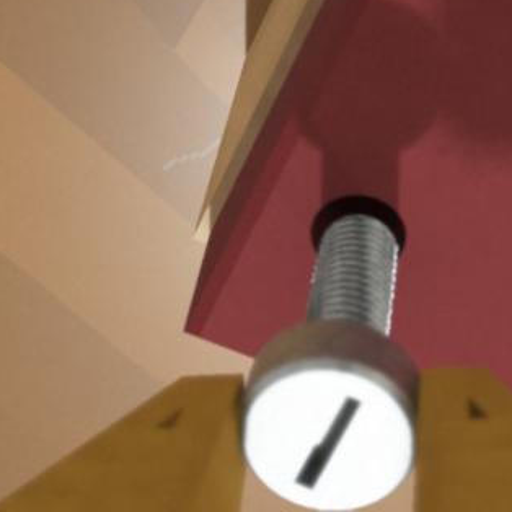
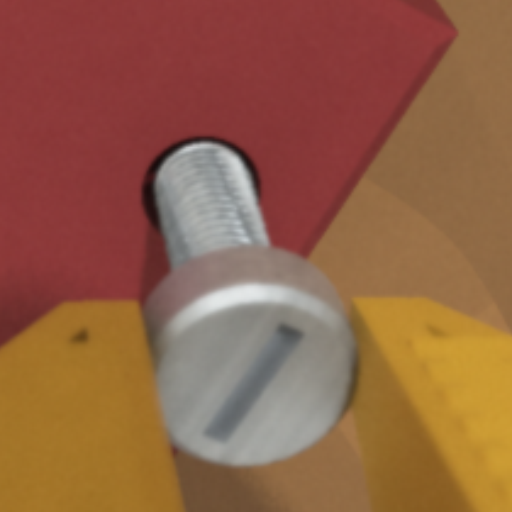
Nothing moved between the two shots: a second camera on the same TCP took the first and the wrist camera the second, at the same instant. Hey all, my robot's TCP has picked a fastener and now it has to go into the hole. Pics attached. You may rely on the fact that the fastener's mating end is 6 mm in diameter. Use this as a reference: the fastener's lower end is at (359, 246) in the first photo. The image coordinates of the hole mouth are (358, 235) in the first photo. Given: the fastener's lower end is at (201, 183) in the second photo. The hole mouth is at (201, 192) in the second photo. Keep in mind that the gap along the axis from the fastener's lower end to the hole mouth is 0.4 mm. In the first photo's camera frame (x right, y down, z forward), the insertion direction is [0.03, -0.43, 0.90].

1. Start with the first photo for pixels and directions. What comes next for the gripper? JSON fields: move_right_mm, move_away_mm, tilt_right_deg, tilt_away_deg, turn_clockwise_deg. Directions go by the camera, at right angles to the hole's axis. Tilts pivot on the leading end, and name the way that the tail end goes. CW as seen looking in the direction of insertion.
{"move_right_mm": -0.1, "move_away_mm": -0.8, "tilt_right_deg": 2, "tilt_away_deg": 4, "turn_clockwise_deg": 0}
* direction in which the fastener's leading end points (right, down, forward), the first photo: [0.06, -0.36, 0.93]
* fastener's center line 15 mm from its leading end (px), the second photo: (233, 307)
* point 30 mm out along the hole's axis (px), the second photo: (259, 433)
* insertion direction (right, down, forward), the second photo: [0.00, -0.46, 0.89]
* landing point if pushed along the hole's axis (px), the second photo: (201, 181)
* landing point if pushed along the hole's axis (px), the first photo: (359, 243)
